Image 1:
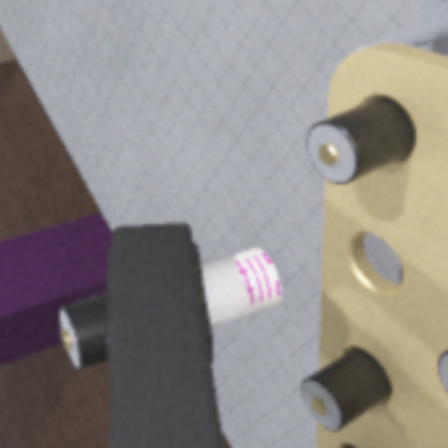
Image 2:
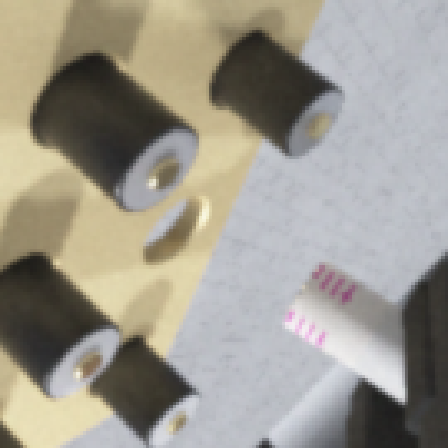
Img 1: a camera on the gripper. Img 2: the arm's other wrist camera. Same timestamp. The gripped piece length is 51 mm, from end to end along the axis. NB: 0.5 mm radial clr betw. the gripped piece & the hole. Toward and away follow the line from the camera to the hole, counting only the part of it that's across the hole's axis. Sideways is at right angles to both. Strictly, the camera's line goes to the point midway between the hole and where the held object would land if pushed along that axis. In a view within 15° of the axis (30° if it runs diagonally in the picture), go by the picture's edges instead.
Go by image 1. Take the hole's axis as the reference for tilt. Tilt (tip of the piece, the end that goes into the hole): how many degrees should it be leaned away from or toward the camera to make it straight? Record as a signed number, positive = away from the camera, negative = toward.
8°
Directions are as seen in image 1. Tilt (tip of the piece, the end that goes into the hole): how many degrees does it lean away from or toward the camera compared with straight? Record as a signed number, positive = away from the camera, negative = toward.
-8°
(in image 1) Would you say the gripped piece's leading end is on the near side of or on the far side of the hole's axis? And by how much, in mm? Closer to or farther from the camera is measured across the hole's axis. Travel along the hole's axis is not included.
far side, 7.7 mm
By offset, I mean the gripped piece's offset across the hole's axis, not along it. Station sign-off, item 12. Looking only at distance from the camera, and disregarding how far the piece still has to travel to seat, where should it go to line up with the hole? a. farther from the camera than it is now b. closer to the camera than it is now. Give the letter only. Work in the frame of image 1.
b
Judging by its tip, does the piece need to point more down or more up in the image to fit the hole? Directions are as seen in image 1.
up
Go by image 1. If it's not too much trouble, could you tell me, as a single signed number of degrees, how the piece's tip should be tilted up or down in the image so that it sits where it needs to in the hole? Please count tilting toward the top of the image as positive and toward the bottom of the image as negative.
+9°
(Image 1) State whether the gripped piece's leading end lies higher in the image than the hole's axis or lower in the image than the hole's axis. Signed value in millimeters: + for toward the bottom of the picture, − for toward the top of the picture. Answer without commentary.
-9.2
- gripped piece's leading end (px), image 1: (265, 276)
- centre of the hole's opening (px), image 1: (374, 263)
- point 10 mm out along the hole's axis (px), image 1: (345, 279)
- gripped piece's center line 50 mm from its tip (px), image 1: (69, 338)
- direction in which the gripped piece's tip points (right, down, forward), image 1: [0.94, -0.23, 0.24]
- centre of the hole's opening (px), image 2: (176, 231)
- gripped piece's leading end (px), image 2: (304, 291)
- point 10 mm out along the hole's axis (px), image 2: (213, 263)
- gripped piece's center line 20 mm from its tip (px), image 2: (394, 349)
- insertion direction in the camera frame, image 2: [-0.74, -0.57, 0.36]
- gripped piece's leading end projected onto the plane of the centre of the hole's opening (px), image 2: (217, 216)
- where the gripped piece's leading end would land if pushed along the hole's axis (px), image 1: (336, 239)
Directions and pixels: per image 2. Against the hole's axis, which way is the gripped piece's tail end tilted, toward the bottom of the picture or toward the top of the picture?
up
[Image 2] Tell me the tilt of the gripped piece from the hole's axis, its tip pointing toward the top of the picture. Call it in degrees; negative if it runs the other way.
-8
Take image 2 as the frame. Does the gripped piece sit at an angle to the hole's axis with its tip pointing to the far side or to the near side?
near side
